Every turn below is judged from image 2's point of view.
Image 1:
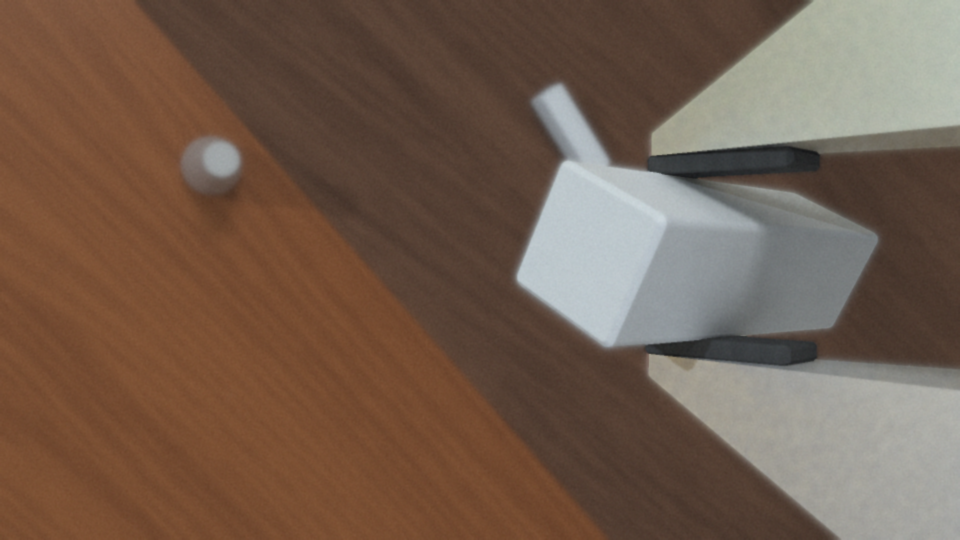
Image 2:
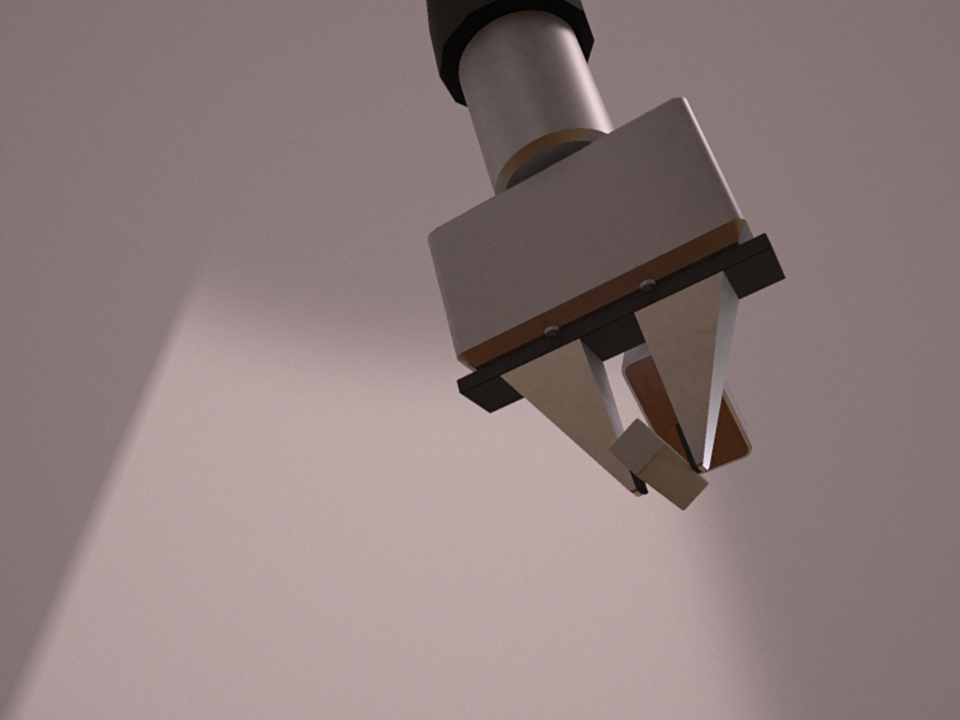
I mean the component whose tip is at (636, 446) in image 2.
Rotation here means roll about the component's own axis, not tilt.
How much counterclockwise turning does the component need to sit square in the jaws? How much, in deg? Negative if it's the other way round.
-27

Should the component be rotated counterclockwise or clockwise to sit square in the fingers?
Clockwise

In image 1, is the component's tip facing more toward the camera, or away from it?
Away
